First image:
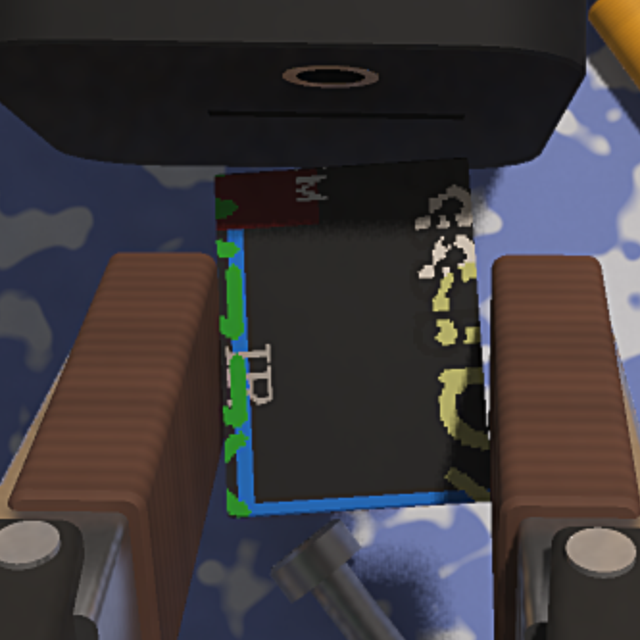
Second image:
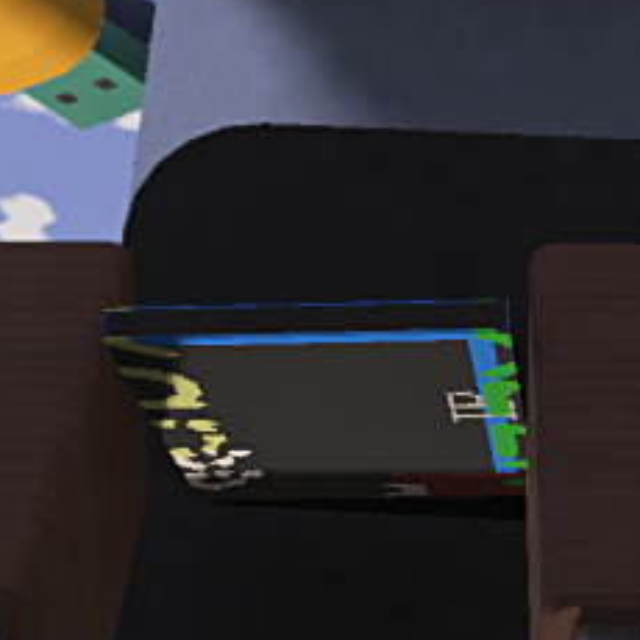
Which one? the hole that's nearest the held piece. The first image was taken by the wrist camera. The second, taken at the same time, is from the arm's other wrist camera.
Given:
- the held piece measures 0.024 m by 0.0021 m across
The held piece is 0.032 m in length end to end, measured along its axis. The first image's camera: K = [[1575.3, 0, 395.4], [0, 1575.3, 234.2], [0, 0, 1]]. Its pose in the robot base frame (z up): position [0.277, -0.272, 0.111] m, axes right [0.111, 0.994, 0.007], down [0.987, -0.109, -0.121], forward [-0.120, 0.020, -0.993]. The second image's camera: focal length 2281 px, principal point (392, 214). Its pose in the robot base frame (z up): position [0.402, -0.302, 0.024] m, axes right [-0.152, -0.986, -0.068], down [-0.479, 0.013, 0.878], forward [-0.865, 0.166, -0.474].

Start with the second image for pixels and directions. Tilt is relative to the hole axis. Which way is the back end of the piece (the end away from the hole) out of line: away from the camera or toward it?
Toward it

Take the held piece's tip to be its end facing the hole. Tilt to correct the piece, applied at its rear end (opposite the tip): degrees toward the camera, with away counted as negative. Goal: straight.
-4°

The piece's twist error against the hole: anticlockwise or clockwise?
The twist error is anticlockwise.

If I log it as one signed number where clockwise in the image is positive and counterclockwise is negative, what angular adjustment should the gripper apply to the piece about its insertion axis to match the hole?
3°

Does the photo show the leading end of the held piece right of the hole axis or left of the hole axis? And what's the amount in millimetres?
left, 0.8 mm

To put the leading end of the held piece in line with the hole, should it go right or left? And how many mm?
right, 0.8 mm

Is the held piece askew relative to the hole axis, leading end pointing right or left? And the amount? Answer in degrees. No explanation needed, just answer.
right, 5°

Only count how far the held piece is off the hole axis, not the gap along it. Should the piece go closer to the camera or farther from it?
Farther

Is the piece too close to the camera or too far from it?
Too close
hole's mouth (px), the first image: (336, 115)
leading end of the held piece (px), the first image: (341, 168)
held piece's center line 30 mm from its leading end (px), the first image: (359, 487)
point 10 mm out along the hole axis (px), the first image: (334, 218)
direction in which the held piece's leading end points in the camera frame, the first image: [-0.06, -0.98, 0.20]
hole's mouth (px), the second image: (380, 496)
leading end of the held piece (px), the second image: (368, 484)
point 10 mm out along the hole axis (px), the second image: (375, 443)
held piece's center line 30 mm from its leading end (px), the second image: (308, 331)
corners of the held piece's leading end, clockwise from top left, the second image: (202, 472), (536, 467), (537, 496), (201, 501)
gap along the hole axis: 5.3 mm
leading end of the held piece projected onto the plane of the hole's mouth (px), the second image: (370, 511)
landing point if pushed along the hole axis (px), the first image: (342, 112)

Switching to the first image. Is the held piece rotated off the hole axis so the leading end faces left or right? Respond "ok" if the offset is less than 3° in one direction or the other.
left

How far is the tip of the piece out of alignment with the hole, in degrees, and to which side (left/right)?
4 degrees, left

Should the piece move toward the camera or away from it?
away

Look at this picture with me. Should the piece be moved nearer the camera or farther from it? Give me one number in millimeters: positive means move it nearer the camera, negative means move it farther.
-1.2 mm
